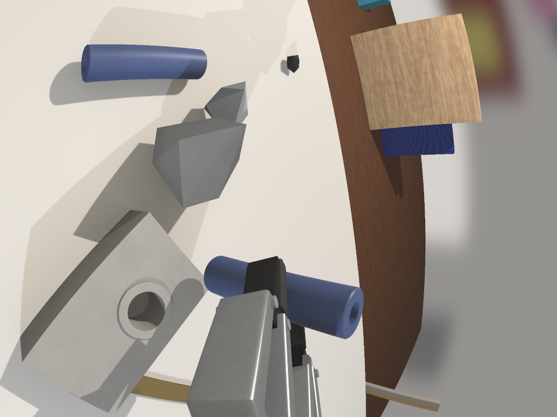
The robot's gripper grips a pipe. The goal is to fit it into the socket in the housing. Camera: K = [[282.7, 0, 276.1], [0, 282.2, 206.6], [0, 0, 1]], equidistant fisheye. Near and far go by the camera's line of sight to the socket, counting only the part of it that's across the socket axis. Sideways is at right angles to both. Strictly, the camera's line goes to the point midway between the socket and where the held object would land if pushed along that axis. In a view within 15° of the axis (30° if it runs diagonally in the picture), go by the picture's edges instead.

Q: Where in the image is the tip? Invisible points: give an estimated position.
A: (219, 274)

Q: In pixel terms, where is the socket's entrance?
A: (147, 311)

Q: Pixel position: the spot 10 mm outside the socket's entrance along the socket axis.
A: (154, 317)

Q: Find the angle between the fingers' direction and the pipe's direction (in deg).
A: 56.9°

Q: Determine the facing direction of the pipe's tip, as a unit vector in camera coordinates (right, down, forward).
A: [-0.79, -0.06, 0.61]

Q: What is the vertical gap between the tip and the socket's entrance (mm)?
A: 15.4 mm

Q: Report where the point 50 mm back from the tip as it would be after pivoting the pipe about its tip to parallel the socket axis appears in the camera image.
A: (282, 293)

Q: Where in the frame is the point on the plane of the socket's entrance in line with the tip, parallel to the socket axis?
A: (204, 269)

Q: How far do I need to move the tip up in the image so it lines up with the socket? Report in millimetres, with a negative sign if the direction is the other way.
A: -40.1

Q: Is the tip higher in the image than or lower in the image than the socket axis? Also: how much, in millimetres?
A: higher, 40.1 mm

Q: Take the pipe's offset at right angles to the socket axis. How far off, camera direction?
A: 24.9 mm too far from the camera.

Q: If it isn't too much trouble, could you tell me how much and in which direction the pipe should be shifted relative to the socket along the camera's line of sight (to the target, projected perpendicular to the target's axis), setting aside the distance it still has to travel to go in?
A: 24.9 mm toward the camera

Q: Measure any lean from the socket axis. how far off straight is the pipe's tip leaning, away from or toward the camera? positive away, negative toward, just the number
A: -3.4°

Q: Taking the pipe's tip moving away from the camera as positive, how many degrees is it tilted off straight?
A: -3.4°

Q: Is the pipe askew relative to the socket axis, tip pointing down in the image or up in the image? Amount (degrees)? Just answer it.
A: up, 0.1°
